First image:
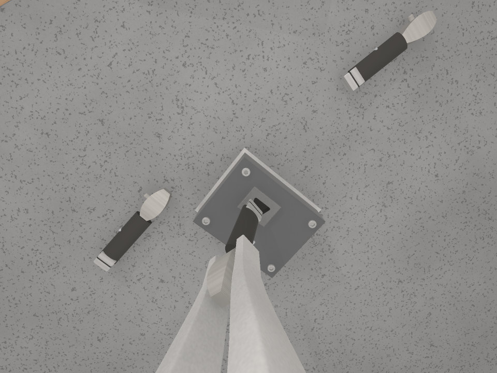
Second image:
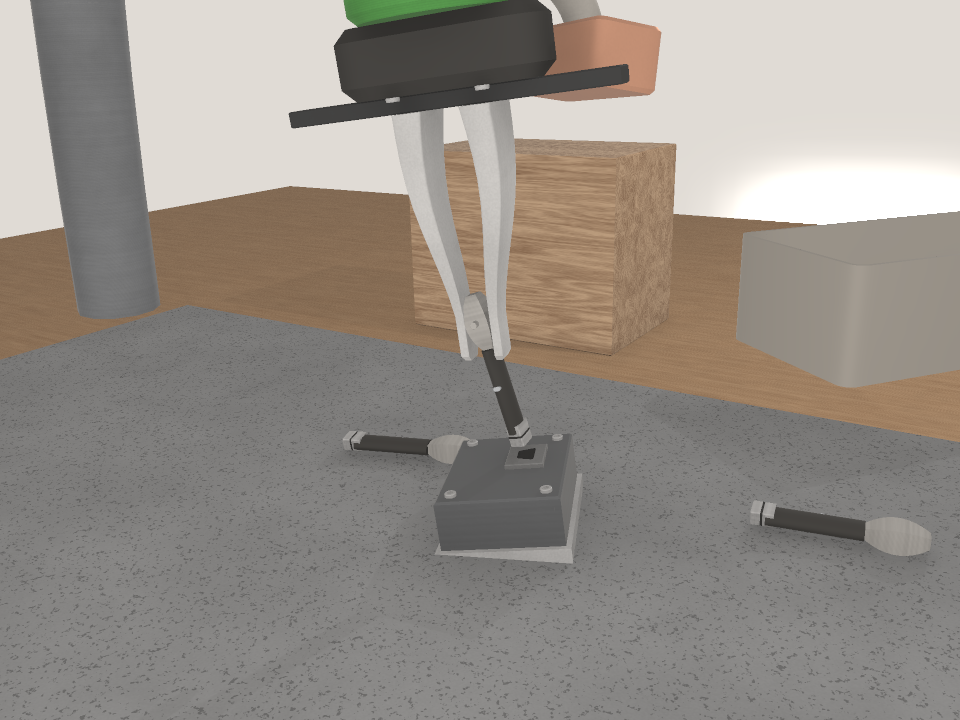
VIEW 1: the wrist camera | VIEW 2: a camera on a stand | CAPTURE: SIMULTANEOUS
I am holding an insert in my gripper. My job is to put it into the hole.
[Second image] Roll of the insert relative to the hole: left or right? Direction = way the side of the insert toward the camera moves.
left
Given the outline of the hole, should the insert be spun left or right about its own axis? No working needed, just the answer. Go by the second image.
right
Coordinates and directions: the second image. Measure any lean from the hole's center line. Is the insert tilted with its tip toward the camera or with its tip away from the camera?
It's tilted 5° with its tip toward the camera.
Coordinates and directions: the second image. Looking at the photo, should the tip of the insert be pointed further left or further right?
It should be pointed further left.
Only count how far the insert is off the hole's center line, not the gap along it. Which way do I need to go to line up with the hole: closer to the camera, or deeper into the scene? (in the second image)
Closer to the camera.
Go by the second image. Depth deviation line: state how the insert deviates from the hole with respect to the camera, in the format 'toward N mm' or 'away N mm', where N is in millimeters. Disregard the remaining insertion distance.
away 3.6 mm
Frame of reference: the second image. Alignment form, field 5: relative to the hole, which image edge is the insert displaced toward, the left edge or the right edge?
Left edge
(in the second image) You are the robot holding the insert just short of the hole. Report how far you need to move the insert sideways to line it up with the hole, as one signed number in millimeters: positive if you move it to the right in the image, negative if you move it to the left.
+1.3 mm
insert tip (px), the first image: x=252, y=208
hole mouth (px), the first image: x=259, y=207
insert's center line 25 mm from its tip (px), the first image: x=243, y=233
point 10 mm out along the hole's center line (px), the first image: x=260, y=214
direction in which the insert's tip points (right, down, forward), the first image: [0.16, -0.35, 0.92]
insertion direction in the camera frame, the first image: [0.00, -0.26, 0.97]
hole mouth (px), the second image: x=526, y=454
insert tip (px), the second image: x=521, y=442
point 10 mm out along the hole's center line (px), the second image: x=522, y=430
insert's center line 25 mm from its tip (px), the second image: x=502, y=384
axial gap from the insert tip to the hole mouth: 3.4 mm
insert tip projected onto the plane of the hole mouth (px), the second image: x=522, y=450
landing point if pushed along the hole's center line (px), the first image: x=252, y=206
